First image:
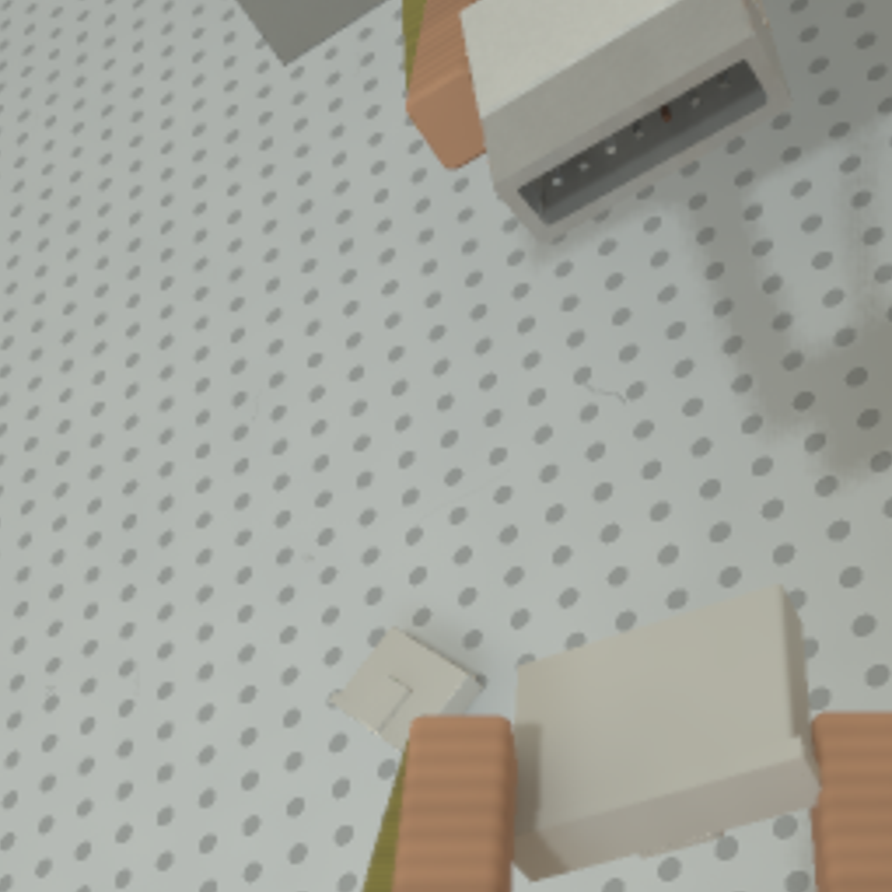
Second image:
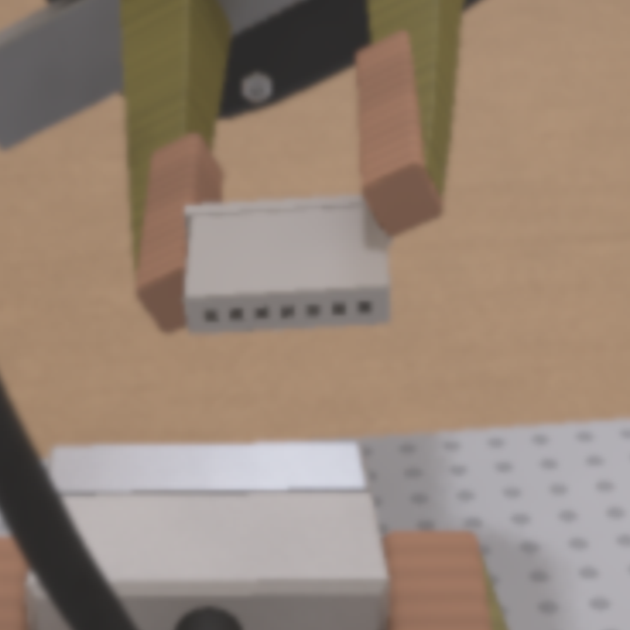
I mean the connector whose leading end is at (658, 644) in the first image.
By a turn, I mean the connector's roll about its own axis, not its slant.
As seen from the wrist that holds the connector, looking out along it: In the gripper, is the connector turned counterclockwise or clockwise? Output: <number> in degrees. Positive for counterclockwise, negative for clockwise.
24
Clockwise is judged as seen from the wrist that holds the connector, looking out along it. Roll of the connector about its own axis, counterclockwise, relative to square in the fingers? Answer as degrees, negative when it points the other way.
24
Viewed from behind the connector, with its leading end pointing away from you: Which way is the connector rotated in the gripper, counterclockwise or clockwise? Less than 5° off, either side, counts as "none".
Counterclockwise
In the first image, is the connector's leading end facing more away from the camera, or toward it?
Away
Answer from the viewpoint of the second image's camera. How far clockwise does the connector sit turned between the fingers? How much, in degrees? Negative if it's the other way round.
24
